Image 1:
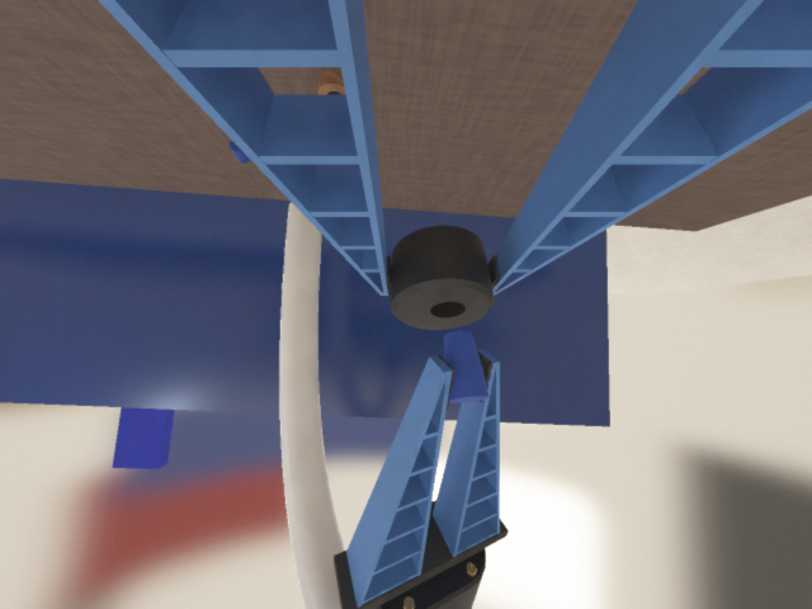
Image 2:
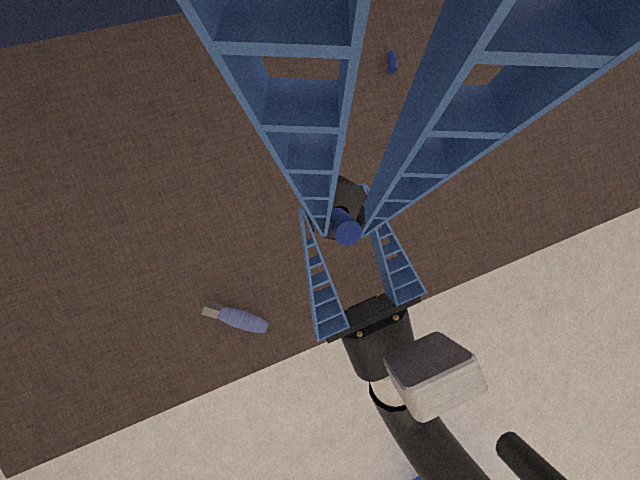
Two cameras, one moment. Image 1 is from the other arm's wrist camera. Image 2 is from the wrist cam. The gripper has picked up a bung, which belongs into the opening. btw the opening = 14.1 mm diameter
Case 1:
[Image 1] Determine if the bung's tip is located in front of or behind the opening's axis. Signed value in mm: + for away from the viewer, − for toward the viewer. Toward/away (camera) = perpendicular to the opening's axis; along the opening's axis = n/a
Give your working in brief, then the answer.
Image 1: tip at (457, 335), opening at (447, 310)
Image 2: tip at (336, 216), opening at (339, 215)
Let g be the gap along the axis, d the offset away from image 1's camera, and s the offset to the right in image 1
s ≈ 2.7 mm
In image 1 it looks 10.6 mm out along the axis: 0.89 g + 0.45 d - 0.01 s = 10.6
In image 2 it looks -0.9 mm out along the axis: 0.48 g - 0.86 d - 0.17 s = -0.9
Solving: g = 9.1 mm, d = 5.6 mm
Answer: 5.6
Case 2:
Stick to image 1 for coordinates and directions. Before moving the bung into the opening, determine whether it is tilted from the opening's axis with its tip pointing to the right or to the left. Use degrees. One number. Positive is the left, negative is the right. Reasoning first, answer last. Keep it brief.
Tip at (457, 335)
20 mm back along its center line: (466, 387)
If it were straight, that would be at (463, 387)
The difference has a component of 2.8 px to the right
At about 2.81 px/mm, that's 2.8 / 2.81 = 1.0 mm
Its back end leans asin(1.0 / 20) = 3° that way, so its tip points to the left
Answer: 3
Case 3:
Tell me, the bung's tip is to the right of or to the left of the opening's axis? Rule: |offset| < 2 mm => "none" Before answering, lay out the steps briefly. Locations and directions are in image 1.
Tip at (457, 335), opening at (447, 310)
Gap along the axis ≈ 9.0 mm
Pushed straight in, it lands at (455, 315)
Its miss has a component of 6.7 px to the right
Scale that way ≈ 2.5 px/mm
Offset = 6.7 / 2.5 = 2.7 mm
Answer: right
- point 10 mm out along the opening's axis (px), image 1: (450, 333)
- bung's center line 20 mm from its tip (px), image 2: (346, 230)
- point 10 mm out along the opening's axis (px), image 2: (344, 221)
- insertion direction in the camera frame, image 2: [-0.23, -0.45, 0.86]
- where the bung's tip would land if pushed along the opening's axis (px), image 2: (332, 211)
